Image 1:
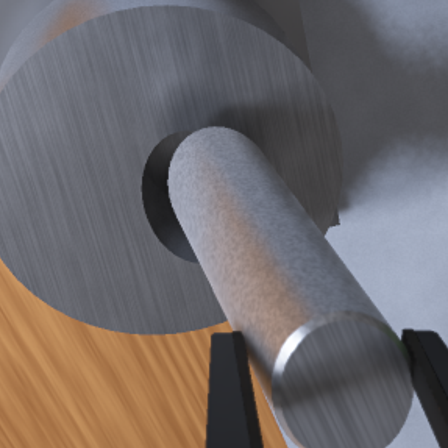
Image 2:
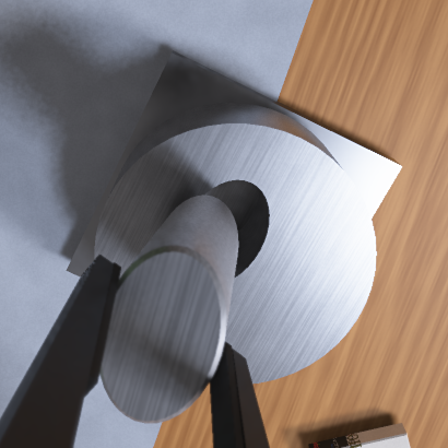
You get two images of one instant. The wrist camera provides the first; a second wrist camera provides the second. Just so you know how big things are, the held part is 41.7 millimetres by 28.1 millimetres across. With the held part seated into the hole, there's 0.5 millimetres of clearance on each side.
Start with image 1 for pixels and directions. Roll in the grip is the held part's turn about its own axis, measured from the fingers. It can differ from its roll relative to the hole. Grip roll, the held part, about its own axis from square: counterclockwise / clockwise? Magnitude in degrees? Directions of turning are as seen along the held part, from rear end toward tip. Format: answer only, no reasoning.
23° counterclockwise
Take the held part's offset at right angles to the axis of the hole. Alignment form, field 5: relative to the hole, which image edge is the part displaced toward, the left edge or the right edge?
Right edge
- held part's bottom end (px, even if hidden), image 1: [222, 189]
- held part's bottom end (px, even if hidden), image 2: [195, 253]
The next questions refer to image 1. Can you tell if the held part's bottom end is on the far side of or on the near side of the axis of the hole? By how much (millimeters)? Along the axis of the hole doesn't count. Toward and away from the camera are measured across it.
6.9 mm to the near side
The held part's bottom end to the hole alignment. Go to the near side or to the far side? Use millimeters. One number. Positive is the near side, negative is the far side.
-6.9
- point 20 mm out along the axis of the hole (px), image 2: [226, 257]
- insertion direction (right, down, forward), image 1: [-0.06, -0.35, 0.93]
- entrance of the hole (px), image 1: [195, 199]
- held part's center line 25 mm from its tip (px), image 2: [186, 274]
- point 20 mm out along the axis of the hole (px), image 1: [203, 236]
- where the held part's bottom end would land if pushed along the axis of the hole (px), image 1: [216, 170]
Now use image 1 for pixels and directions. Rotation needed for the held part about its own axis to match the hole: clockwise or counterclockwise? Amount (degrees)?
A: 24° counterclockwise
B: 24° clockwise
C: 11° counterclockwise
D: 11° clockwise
D
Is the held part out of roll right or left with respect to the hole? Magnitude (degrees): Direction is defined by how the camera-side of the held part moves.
11° left
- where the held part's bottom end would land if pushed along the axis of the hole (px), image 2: [196, 240]
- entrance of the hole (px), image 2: [224, 233]
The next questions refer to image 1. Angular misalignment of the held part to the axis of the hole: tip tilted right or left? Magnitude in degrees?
9° left
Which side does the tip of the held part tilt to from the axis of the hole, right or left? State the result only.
left
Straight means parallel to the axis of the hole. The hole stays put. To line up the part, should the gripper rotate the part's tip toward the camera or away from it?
Rotate the tip 7° away from the camera.
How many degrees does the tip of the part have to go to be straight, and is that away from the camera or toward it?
7°, away from the camera
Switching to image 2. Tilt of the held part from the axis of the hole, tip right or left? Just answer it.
right
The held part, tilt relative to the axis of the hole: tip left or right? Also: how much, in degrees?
5° right
